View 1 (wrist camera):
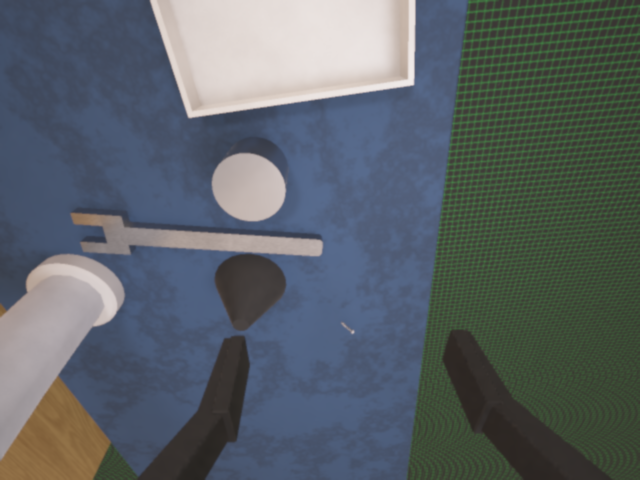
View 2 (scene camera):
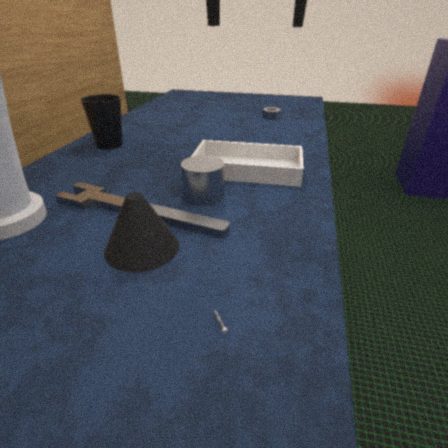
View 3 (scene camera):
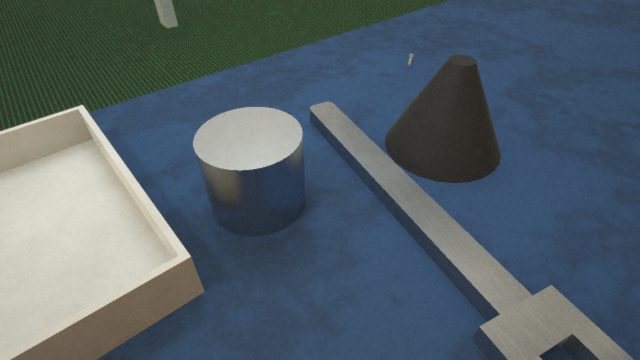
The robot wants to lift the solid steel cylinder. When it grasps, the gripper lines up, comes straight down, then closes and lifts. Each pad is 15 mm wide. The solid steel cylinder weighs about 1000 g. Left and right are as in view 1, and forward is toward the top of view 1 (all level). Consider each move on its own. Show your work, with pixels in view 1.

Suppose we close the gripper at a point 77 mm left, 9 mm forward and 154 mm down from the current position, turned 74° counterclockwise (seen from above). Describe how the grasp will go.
Open fingertips: [223, 226] and [236, 133]
Their height above the table: 52 mm
Way in: clear.
Between the pads: nothing. They close 3 mm short of it.
Answer: The fingers miss it, and close on air.

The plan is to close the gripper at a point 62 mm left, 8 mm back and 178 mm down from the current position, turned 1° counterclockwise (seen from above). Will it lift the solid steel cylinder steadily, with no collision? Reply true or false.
Open fingertips: [209, 192] and [299, 189]
Their height above the table: 29 mm
Way in: clear.
The fingers overlap it by 20 mm from their tips.
Width at the pads: 57 mm
Once gripped, the pads press on it about 5° from head-on.
Weight: about 1000 g
Center of mass: [253, 178], 11 mm horizontally from the middle of where it's gripped
The pads can hold that.
Answer: true

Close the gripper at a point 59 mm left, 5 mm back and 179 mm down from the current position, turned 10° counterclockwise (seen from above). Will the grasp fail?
Open fingertips: [213, 195] and [302, 179]
Their height above the table: 28 mm
Way in: clear.
The fingers overlap it by 21 mm from their tips.
Width at the pads: 57 mm
Once gripped, the pads press on it head-on.
Weight: about 1000 g
Center of mass: [253, 178], 8 mm horizontally from the middle of where it's gripped
The pads can hold that.
Answer: No

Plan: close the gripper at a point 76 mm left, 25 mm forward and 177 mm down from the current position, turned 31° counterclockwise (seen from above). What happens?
Open fingertips: [196, 179] and [272, 129]
Their height above the table: 30 mm
Way in: clear.
The fingers overlap it by 20 mm from their tips.
They meet a corner or a slope.
That's too steep for friction to hold.
Answer: It slips out of the fingers as they lift.

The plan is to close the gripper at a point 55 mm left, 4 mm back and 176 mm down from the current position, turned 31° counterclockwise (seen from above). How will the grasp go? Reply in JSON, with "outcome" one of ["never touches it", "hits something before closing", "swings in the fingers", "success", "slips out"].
Open fingertips: [225, 209] and [300, 164]
Their height above the table: 31 mm
Way in: clear.
The fingers overlap it by 19 mm from their tips.
Width at the pads: 57 mm
Once gripped, the pads press on it head-on.
Weight: about 1000 g
Center of mass: [253, 178], 10 mm horizontally from the middle of where it's gripped
The pads can hold that.
Answer: {"outcome": "success"}

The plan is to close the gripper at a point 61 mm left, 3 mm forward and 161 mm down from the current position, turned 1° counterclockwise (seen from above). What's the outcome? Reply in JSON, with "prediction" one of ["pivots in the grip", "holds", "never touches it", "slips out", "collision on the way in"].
Open fingertips: [202, 188] and [300, 185]
Their height above the table: 45 mm
Way in: clear.
The fingers overlap it by 4 mm from their tips.
Width at the pads: 57 mm
Once gripped, the pads press on it head-on.
Weight: about 1000 g
Center of mass: [253, 178], 1 mm horizontally from the middle of where it's gripped
The pads can hold that.
Answer: {"prediction": "holds"}

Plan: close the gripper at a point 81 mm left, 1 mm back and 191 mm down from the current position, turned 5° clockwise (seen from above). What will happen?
Open fingertips: [190, 175] and [279, 181]
Their height above the table: 15 mm
Way in: a finger hits the solid steel cylinder at [277, 187].
Answer: A finger hits the solid steel cylinder on the way in.

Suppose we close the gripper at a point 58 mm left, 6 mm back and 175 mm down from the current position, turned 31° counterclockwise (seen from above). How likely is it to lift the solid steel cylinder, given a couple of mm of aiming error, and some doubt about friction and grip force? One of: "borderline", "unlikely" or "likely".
Open fingertips: [223, 212] and [297, 167]
Their height above the table: 31 mm
Way in: clear.
The fingers overlap it by 18 mm from their tips.
Width at the pads: 57 mm
Once gripped, the pads press on it about 5° from head-on.
Weight: about 1000 g
Center of mass: [253, 178], 10 mm horizontally from the middle of where it's gripped
The pads can hold that.
Answer: likely
